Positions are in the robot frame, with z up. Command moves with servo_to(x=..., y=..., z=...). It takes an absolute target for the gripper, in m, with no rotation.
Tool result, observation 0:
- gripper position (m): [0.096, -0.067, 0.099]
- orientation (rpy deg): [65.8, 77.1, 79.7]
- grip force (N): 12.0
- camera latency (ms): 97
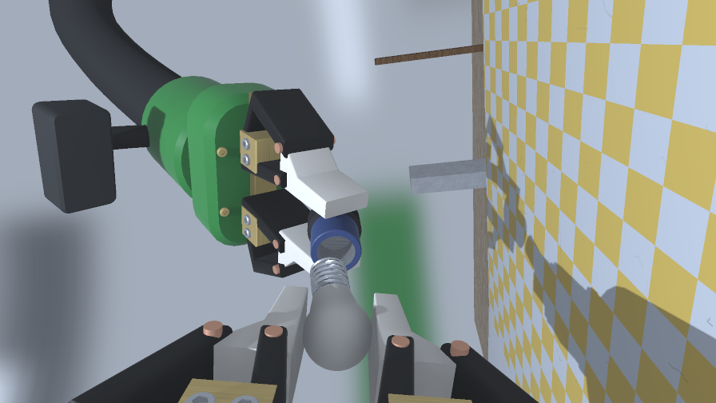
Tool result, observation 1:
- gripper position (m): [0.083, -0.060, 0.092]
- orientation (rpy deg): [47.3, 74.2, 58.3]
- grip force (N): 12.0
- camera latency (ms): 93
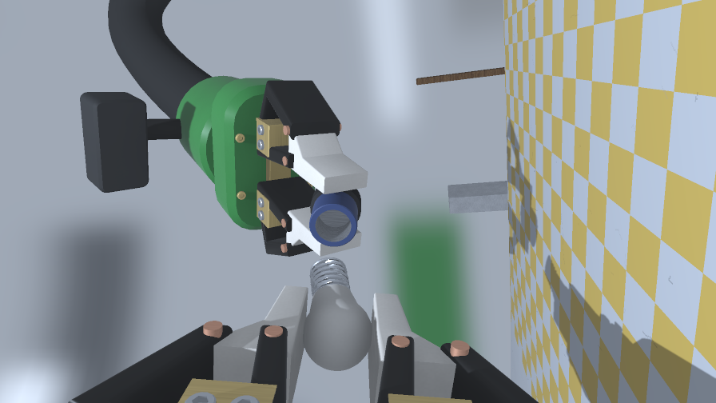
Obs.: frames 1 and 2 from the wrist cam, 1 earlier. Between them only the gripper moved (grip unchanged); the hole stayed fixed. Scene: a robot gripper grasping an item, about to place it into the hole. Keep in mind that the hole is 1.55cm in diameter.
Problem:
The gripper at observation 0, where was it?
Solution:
[0.096, -0.067, 0.099]
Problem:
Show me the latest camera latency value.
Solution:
93 ms
